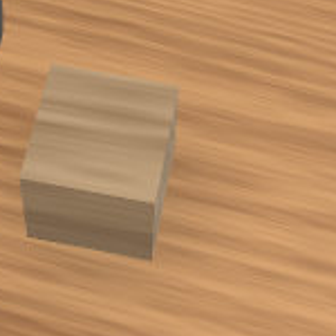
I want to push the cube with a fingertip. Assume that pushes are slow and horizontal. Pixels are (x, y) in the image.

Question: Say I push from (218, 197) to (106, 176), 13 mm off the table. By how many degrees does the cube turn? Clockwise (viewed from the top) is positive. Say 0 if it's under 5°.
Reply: 0

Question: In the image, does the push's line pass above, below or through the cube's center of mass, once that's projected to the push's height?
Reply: Through it

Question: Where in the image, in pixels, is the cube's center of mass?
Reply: (101, 162)

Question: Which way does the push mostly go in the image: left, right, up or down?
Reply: left
